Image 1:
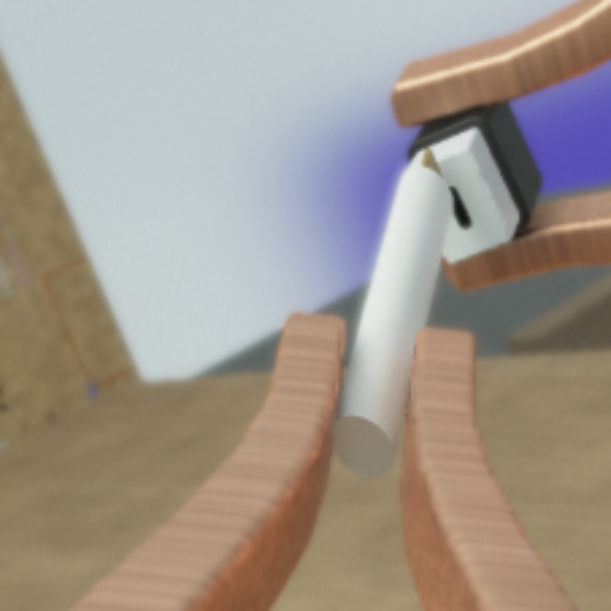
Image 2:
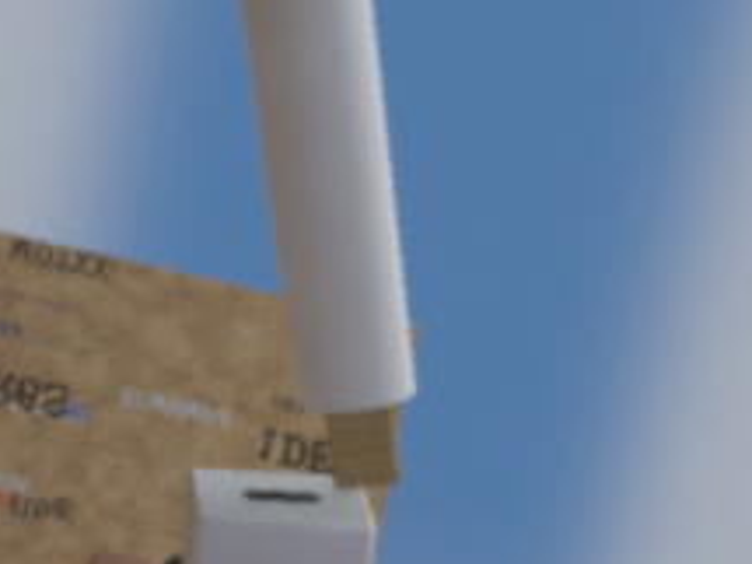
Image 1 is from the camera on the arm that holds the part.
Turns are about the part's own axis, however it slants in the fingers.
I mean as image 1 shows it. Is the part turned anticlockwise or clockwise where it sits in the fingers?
Anticlockwise
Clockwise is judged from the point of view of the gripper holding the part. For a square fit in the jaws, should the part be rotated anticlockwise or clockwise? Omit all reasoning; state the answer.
Clockwise
